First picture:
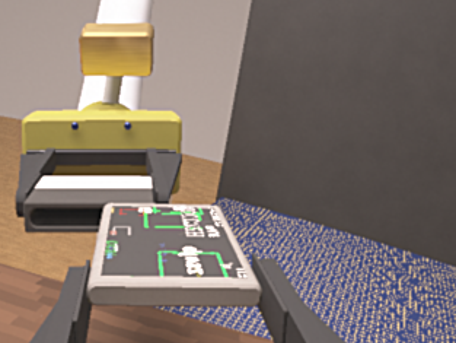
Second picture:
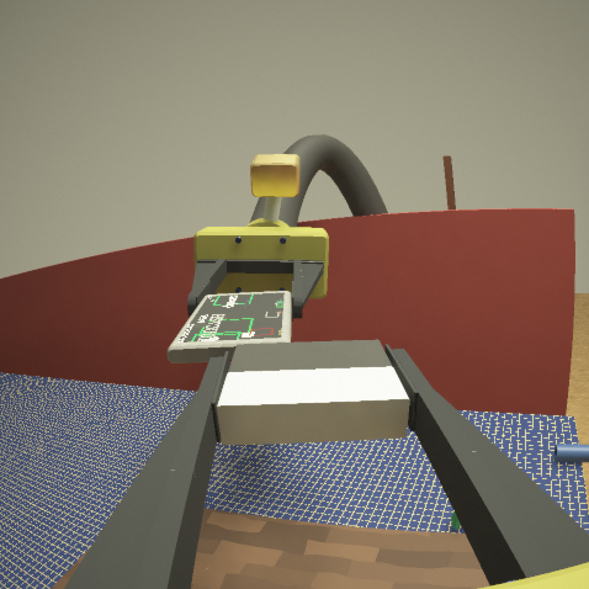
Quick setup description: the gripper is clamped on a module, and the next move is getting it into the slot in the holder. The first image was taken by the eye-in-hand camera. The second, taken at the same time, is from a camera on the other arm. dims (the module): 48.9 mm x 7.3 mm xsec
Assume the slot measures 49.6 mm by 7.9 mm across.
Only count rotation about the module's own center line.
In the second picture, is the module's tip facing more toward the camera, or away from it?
toward
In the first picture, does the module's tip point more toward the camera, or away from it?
away
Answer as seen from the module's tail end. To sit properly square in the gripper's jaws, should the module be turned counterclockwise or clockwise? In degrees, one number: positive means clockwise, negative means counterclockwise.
-3.5
